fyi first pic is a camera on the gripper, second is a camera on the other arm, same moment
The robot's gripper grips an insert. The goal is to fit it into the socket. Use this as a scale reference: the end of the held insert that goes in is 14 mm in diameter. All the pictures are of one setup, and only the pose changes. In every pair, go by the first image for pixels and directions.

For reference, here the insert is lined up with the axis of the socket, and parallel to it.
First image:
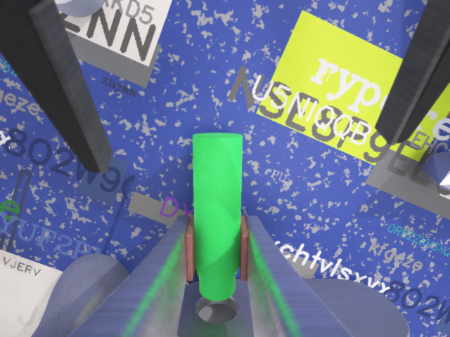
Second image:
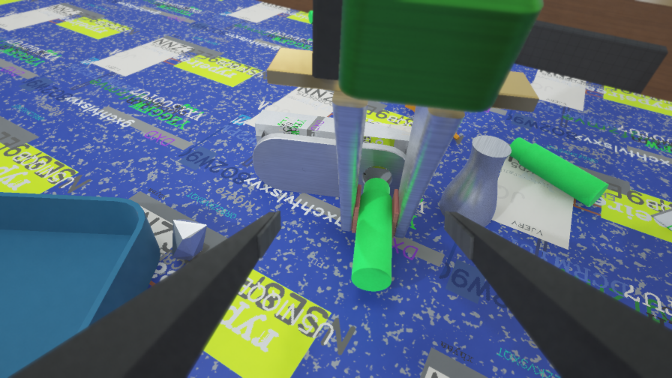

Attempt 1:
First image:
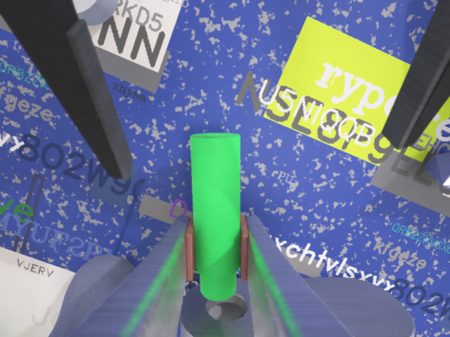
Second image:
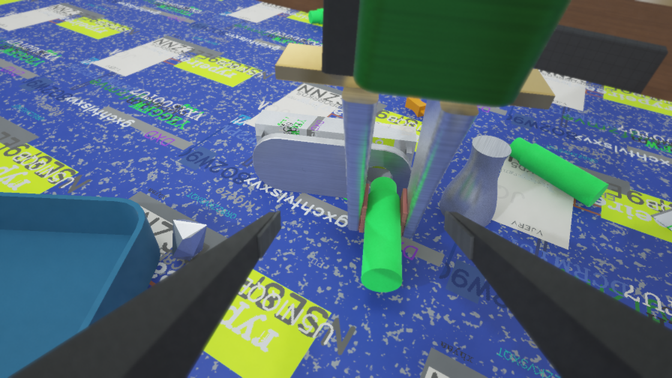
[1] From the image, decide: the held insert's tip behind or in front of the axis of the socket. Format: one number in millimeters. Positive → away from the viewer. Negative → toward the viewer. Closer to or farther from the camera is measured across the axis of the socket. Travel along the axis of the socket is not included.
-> -3
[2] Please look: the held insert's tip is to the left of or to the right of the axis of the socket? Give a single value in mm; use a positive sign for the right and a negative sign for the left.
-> -3
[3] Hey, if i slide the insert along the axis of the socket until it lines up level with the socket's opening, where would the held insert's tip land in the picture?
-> (218,310)
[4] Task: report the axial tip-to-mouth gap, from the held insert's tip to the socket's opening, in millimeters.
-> 9 mm

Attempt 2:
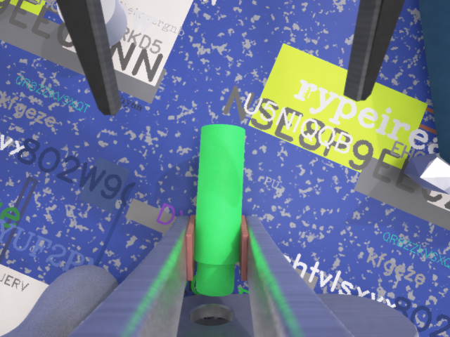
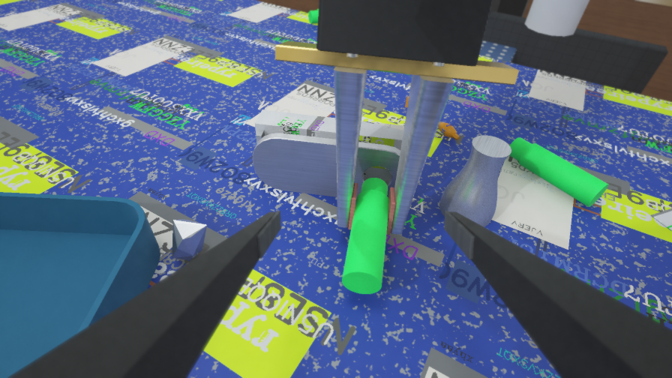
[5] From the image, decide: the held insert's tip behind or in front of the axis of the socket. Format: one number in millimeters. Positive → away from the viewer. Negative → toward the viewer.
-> -2
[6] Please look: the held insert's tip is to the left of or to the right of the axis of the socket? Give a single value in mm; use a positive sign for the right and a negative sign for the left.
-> 1
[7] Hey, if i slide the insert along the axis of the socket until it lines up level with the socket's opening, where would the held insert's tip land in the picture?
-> (214,315)
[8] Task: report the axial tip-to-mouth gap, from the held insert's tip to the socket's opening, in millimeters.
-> 9 mm

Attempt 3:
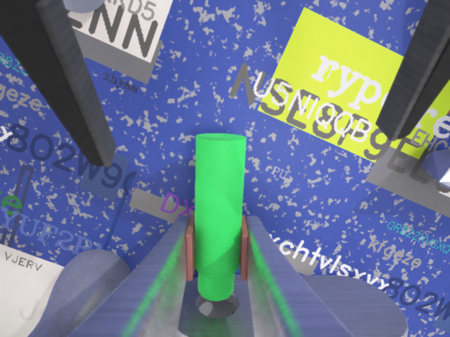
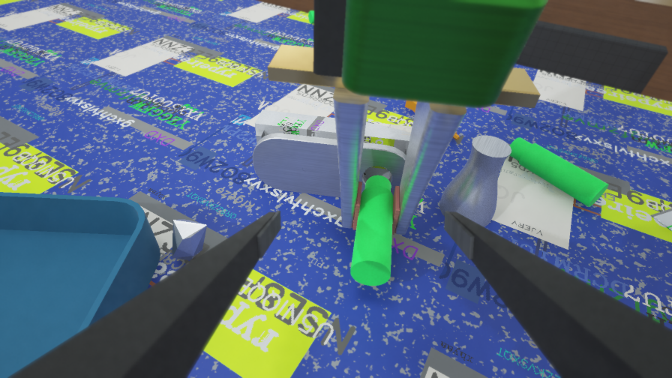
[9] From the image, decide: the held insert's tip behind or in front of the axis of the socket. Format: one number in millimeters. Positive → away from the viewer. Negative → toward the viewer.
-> -1
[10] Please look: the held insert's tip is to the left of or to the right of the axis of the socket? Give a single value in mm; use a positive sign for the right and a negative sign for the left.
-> -1
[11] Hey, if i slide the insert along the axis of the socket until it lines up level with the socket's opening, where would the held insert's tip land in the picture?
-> (215,302)
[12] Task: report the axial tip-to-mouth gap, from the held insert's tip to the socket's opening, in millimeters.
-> 6 mm

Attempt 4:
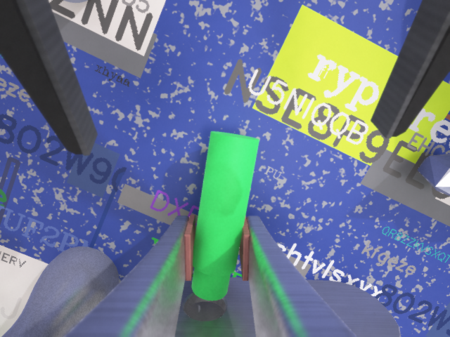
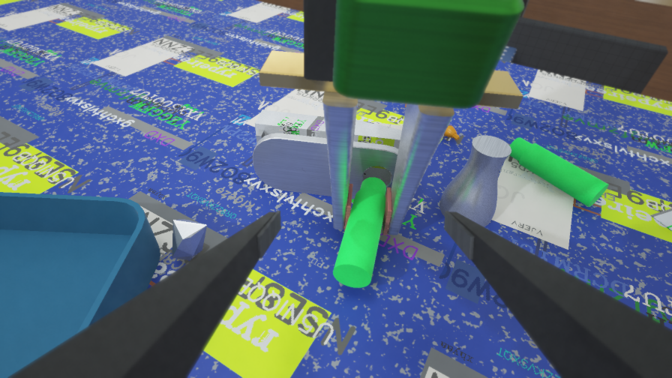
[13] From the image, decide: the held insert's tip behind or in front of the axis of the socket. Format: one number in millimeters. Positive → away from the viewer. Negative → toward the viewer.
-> 2
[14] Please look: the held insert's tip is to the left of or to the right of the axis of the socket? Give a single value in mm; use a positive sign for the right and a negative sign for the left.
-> 1
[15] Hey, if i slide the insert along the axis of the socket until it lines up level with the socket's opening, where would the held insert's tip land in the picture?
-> (208,301)
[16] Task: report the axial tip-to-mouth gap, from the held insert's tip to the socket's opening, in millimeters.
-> 6 mm

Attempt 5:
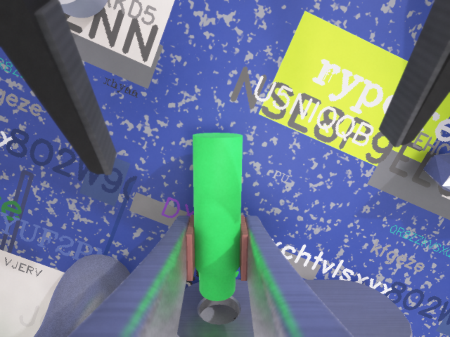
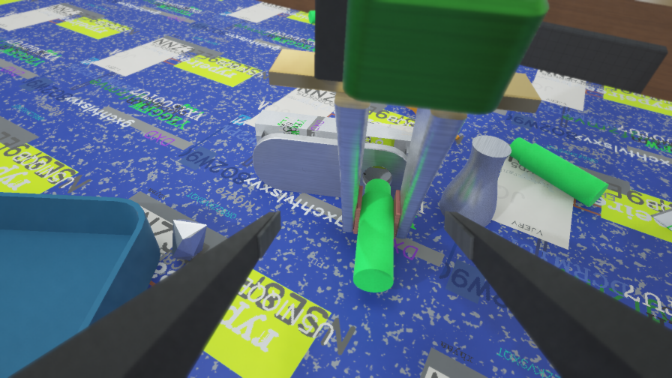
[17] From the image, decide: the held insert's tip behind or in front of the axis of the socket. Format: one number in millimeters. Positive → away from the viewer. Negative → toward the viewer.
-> 0
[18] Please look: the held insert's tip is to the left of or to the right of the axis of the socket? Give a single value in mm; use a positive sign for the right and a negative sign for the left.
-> -1
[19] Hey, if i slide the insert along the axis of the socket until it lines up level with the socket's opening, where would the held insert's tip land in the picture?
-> (217,307)
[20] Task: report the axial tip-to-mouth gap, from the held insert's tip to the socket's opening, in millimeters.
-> 8 mm
